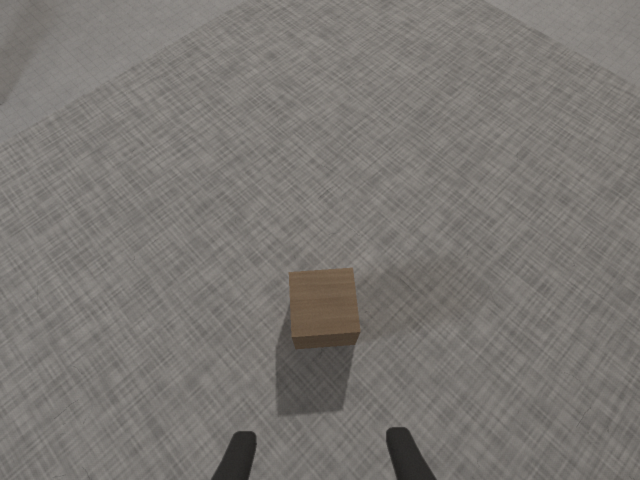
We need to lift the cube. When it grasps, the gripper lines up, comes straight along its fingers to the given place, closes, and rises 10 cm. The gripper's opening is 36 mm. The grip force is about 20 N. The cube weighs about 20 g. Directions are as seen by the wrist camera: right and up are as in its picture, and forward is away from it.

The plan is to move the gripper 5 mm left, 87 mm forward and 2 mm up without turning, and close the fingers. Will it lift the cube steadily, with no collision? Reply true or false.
false

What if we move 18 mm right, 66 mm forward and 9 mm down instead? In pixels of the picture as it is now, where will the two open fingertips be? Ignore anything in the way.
(321, 385) and (402, 383)

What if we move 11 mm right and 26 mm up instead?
(297, 348) and (426, 345)

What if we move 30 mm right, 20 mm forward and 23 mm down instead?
(357, 479) and (466, 476)

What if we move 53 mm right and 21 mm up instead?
(445, 363) and (574, 360)

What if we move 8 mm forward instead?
(260, 427) and (381, 424)

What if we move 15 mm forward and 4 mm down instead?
(264, 428) and (377, 425)

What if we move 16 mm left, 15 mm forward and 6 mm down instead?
(215, 436) and (328, 433)
